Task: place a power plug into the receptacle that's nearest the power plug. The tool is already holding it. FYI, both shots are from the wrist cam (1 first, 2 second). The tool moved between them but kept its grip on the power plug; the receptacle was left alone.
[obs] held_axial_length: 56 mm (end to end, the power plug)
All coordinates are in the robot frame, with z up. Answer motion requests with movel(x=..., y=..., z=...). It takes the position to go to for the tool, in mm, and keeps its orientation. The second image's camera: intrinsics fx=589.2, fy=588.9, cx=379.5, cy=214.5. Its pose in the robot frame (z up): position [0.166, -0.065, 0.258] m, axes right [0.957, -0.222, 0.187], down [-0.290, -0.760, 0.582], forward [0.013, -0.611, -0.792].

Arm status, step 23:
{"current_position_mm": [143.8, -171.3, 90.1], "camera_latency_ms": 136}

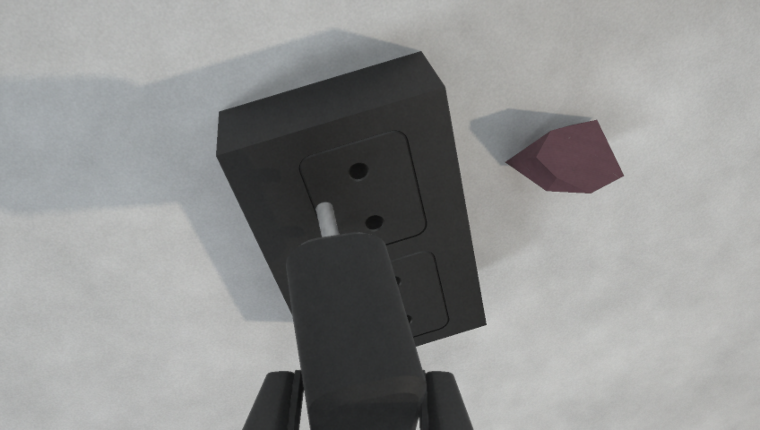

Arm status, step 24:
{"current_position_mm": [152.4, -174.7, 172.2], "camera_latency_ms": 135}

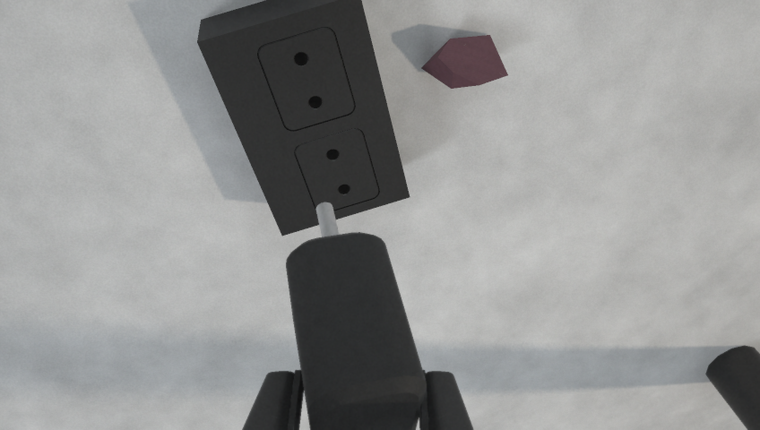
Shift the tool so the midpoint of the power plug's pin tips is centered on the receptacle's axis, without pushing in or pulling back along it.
movel(x=157.1, y=-172.5, z=172.2)
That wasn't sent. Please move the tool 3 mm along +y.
movel(x=152.4, y=-171.7, z=172.2)
